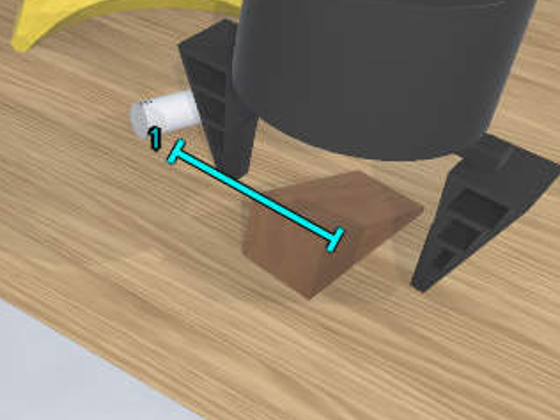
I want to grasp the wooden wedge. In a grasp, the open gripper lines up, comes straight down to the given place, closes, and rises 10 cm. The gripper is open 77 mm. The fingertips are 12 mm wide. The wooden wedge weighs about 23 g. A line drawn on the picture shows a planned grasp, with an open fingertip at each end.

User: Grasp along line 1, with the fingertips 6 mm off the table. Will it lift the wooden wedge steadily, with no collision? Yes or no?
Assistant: No
